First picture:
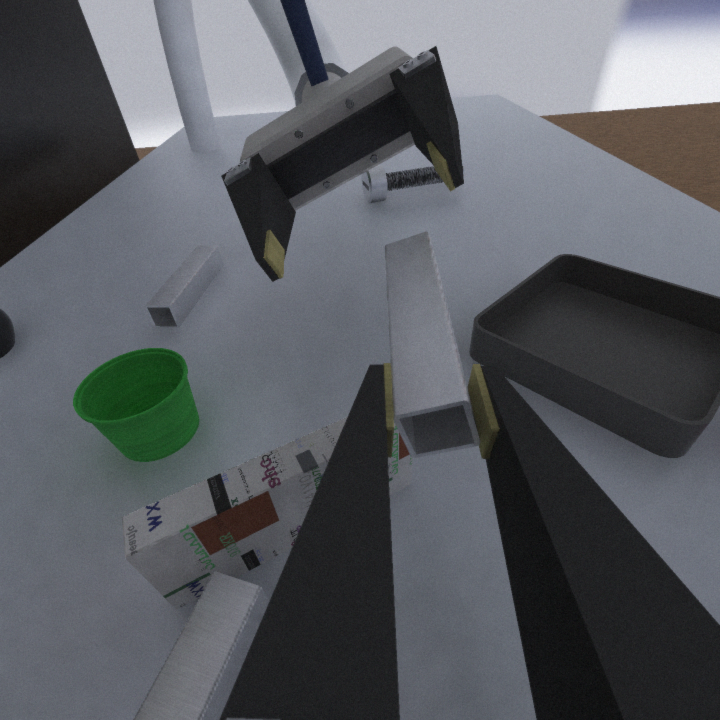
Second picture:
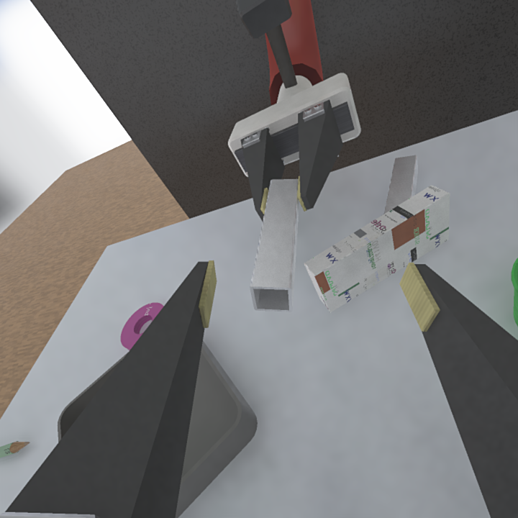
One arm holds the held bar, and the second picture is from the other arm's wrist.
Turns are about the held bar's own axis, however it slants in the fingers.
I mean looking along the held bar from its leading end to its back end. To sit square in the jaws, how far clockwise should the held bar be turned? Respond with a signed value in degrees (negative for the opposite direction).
-20
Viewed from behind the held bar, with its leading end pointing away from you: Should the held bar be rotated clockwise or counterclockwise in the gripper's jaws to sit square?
Clockwise
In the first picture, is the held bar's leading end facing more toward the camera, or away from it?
Away
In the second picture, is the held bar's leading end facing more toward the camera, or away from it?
Toward
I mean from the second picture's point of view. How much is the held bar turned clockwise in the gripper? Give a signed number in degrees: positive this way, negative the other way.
20
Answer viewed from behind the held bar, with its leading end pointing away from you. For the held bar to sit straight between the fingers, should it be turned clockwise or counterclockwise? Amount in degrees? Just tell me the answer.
Clockwise, 20°
